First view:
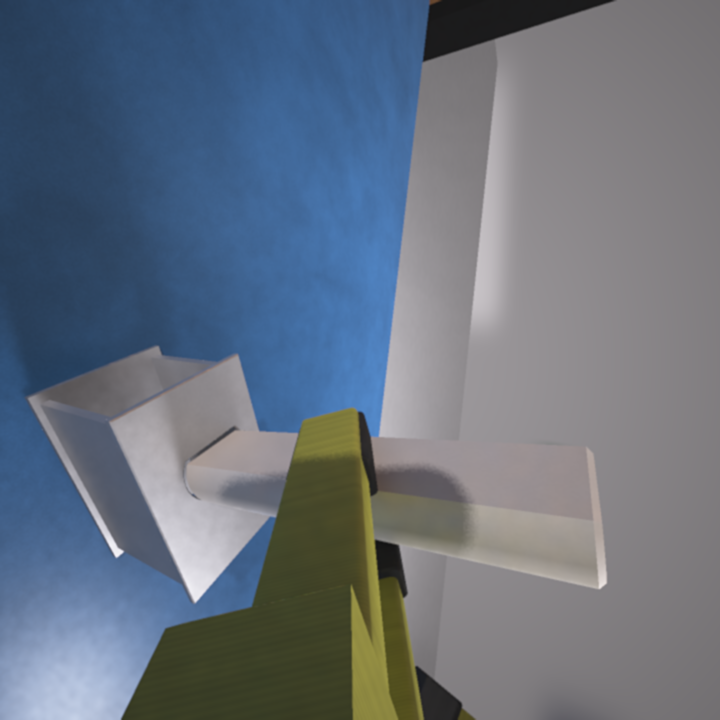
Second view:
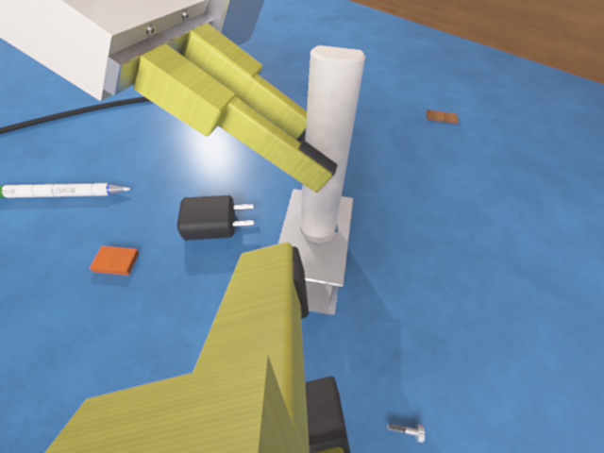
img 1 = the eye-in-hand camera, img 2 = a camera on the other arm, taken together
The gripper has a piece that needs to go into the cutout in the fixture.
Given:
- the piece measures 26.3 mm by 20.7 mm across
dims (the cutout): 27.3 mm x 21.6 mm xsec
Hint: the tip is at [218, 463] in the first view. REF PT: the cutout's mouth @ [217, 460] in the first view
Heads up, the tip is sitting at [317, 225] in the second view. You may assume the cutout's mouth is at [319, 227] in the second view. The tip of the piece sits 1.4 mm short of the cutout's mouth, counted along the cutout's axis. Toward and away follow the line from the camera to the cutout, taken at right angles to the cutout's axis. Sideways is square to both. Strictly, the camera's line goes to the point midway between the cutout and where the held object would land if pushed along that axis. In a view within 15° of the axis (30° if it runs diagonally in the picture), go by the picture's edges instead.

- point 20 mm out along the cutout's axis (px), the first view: [258, 473]
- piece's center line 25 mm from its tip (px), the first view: [266, 469]
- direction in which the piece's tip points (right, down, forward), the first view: [-0.85, 0.07, 0.52]
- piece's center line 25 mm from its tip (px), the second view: [320, 199]
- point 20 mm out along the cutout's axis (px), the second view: [321, 209]
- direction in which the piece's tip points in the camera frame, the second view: [-0.05, 0.72, 0.69]
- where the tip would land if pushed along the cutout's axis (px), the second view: [317, 226]
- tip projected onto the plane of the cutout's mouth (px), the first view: [215, 462]

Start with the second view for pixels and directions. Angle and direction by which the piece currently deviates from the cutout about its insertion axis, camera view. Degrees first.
2° clockwise

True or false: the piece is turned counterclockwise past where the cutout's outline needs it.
False

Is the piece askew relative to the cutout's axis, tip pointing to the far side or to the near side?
near side

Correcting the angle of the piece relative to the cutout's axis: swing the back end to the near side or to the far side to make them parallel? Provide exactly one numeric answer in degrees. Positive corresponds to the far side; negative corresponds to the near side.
-10

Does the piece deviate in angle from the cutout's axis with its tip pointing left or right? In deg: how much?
0°

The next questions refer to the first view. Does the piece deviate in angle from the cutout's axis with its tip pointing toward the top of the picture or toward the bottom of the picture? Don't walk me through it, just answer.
down

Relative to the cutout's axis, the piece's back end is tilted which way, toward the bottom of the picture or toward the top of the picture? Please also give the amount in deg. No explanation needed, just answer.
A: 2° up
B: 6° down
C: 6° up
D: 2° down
C

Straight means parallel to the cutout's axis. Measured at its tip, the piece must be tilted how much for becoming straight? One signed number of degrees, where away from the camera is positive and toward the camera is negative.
-8°

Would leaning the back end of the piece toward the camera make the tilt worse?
Yes
